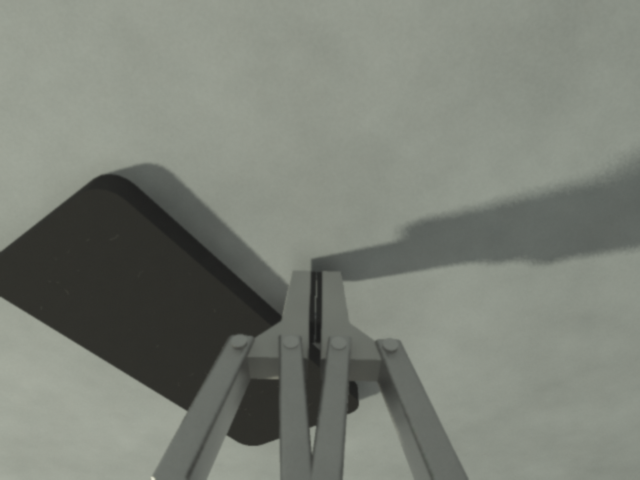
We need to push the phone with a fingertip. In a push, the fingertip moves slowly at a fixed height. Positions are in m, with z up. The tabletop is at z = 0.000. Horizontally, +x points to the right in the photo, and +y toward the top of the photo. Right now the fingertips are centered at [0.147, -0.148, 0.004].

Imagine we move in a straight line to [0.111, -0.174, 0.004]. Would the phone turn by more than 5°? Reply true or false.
false

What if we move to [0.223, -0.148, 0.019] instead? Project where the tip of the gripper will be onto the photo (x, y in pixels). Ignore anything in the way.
[542, 314]

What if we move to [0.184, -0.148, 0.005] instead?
[418, 284]
